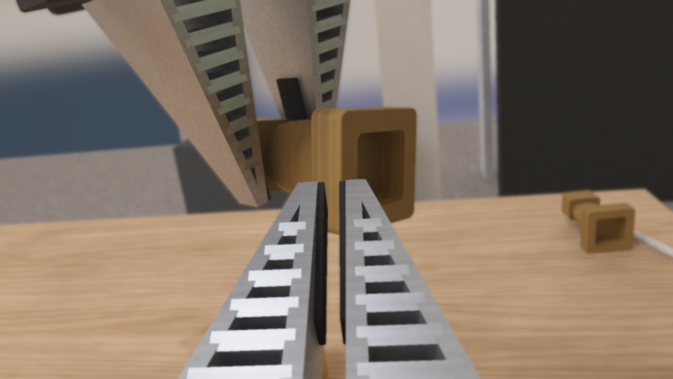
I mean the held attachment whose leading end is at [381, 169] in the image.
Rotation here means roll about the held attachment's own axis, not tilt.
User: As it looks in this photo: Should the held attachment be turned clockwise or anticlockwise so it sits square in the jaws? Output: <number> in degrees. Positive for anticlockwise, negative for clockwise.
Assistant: 17
